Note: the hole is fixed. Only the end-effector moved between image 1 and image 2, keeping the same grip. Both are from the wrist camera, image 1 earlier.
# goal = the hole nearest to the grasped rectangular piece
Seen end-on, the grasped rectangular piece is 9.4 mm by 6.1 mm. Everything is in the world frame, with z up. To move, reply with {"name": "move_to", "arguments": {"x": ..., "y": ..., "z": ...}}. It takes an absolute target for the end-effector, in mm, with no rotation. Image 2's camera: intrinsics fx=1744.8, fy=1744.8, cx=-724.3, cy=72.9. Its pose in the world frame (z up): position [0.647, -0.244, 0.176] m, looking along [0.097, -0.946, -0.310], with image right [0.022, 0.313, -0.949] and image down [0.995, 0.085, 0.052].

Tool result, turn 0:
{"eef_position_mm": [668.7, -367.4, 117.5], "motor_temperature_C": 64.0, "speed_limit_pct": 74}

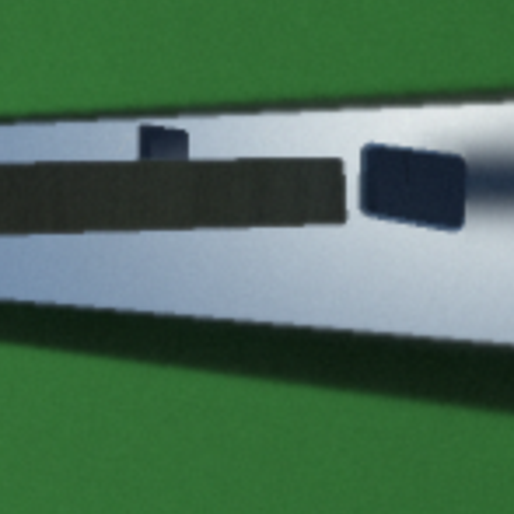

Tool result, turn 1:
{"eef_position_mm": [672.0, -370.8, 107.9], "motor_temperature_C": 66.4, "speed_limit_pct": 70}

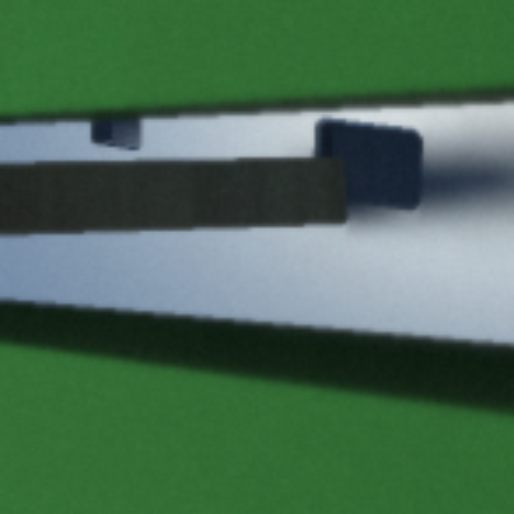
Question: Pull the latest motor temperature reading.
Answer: 66.4 C
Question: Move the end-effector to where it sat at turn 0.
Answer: {"name": "move_to", "arguments": {"x": 668.7, "y": -367.4, "z": 117.5}}
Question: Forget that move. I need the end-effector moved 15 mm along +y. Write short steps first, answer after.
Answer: Now at [672.0, -370.8, 107.9]
Move by [0.0, 15.0, 0.0]
x: 672.0 + 0.0 = 672.0
y: -370.8 + 15.0 = -355.8
z: 107.9 + 0.0 = 107.9
Answer: {"name": "move_to", "arguments": {"x": 672.0, "y": -355.8, "z": 107.9}}
